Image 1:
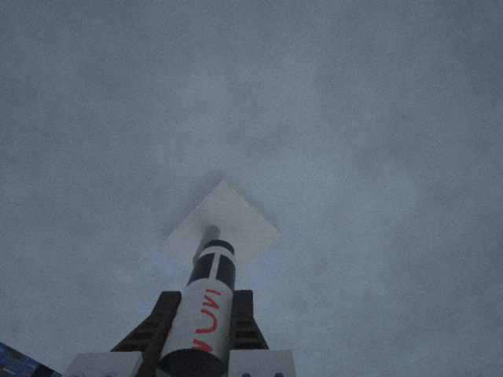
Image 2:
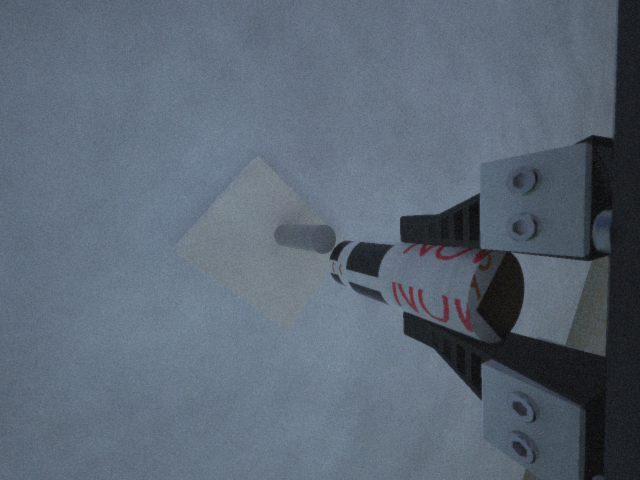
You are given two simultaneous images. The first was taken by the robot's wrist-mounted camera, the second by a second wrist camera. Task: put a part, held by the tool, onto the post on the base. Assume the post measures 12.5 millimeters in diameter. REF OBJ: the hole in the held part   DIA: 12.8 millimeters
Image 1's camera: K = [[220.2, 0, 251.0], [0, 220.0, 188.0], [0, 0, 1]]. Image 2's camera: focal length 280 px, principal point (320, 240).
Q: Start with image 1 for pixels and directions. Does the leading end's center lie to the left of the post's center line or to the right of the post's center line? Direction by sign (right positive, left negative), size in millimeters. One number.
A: +7.7
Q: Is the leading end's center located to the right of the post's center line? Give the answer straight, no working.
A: Yes
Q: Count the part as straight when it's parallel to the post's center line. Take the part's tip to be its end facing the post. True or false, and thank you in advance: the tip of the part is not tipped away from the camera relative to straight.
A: True
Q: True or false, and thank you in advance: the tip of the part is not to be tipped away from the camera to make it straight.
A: False
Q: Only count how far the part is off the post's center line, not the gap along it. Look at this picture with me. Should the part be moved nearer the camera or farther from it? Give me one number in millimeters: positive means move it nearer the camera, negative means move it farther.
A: -10.8 mm
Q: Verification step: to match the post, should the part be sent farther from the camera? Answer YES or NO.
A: YES
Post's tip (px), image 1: (202, 261)
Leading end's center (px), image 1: (218, 254)
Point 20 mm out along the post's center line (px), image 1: (195, 283)
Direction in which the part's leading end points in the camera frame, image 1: [-0.01, -0.30, 0.95]
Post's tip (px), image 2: (323, 239)
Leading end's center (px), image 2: (348, 262)
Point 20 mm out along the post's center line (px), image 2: (352, 242)
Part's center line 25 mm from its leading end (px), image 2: (387, 271)
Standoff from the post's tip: 5.8 mm
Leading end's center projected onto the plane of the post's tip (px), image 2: (340, 260)
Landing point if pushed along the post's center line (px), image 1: (219, 249)
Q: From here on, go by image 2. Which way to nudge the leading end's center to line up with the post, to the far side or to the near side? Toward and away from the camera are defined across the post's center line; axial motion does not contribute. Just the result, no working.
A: Near side
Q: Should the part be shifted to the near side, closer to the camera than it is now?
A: Yes
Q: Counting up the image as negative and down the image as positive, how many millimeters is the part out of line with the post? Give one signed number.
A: +8.2 mm
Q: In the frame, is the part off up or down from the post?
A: down
